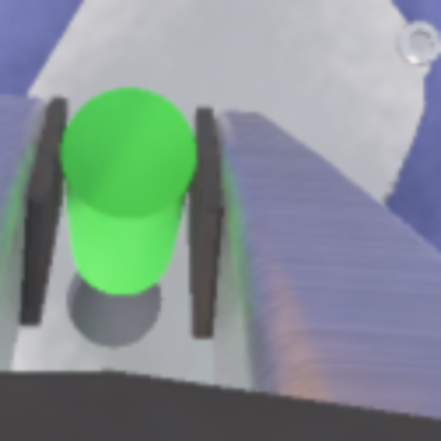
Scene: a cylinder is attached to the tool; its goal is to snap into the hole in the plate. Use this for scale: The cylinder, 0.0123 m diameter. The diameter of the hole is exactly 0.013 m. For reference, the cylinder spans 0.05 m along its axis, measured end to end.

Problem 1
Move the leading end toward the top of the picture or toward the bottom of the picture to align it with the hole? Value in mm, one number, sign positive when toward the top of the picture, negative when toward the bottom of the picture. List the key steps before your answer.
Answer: Leading end at (122, 242), hole at (114, 299)
Gap along the axis ≈ 29.0 mm
Pushed straight in, it lands at (134, 288)
Its miss has a component of 11.6 px toward the top of the picture
Scale that way ≈ 7.33 px/mm
Offset = 11.6 / 7.33 = 1.6 mm
=> -1.6
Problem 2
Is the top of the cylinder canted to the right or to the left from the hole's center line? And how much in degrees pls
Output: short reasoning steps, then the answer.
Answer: Leading end at (122, 242)
30 mm back along its center line: (125, 194)
If it were straight, that would be at (105, 181)
The difference has a component of 20.0 px to the right
At about 9.74 px/mm, that's 20.0 / 9.74 = 2.1 mm
Its top leans asin(2.1 / 30) = 4° that way, so its leading end points to the left
=> 4° right
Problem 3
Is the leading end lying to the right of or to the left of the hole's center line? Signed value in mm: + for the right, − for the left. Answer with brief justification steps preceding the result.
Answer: Leading end at (122, 242), hole at (114, 299)
Gap along the axis ≈ 29.0 mm
Pushed straight in, it lands at (134, 288)
Its miss has a component of 20.1 px to the right
Scale that way ≈ 7.35 px/mm
Offset = 20.1 / 7.35 = 2.7 mm
=> 2.7
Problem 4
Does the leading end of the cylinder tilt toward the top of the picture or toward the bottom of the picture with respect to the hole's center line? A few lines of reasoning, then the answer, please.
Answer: Leading end at (122, 242)
30 mm back along its center line: (125, 194)
If it were straight, that would be at (105, 181)
The difference has a component of 13.1 px toward the bottom of the picture
At about 9.51 px/mm, that's 13.1 / 9.51 = 1.4 mm
Its top leans asin(1.4 / 30) = 3° that way, so its leading end points toward the top of the picture
=> up
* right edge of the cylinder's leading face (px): (173, 243)
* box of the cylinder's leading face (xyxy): [71, 192, 173, 294]
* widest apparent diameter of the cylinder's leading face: 103 px
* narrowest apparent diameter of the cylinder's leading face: 101 px
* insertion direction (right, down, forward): [0.03, 0.33, 0.94]
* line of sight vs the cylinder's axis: 9°
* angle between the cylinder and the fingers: 30°
